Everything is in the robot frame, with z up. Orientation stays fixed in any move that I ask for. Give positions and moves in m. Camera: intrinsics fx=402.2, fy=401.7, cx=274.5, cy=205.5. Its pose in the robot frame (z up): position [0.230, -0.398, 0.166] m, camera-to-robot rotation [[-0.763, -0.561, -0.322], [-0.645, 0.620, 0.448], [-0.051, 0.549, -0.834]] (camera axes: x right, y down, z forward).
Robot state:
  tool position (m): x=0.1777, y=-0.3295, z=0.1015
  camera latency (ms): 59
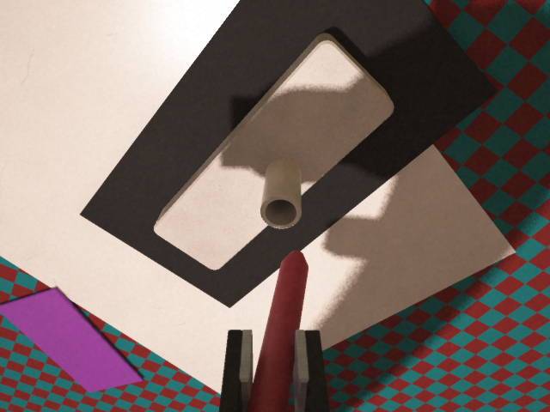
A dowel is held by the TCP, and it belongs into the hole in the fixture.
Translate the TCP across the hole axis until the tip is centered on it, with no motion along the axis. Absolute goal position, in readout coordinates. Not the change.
x=0.1844, y=-0.3282, z=0.1015
